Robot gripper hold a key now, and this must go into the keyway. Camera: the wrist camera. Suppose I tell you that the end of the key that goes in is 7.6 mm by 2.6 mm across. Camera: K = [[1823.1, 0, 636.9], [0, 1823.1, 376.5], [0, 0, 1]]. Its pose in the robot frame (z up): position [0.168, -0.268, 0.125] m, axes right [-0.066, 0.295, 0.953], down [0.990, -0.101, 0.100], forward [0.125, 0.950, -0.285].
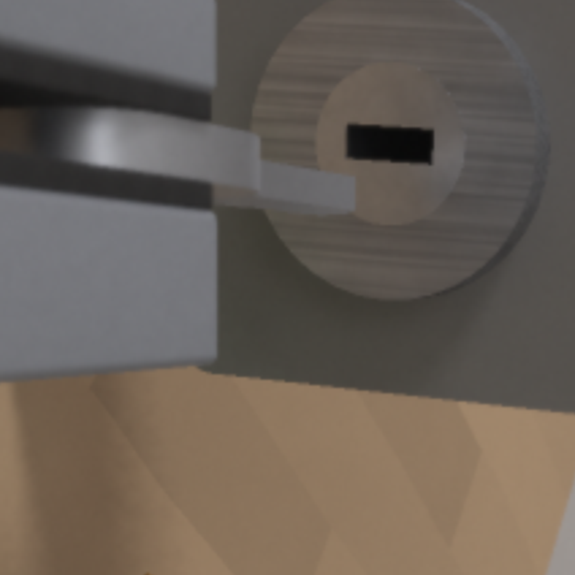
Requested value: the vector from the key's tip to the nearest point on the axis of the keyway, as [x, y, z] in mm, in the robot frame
[-4.5, 0.0, 0.1]

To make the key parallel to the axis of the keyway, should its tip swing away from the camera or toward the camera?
Away

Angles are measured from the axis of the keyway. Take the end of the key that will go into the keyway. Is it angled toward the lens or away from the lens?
Toward the lens

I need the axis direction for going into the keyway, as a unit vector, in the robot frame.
[0.00, 1.00, 0.00]

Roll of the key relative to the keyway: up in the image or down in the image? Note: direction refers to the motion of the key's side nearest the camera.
Up

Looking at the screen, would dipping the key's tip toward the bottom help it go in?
No

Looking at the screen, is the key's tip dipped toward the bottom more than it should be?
Yes
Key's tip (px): [332, 198]
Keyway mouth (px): [389, 144]
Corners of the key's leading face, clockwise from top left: [320, 182], [345, 181], [345, 214], [320, 215]
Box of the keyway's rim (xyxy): [345, 123, 434, 165]
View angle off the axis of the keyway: 25°
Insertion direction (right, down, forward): [0.29, -0.10, 0.95]
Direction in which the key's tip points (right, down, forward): [0.37, -0.01, 0.93]
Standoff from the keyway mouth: 9.9 mm
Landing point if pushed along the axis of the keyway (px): [386, 197]
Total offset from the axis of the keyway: 4.5 mm
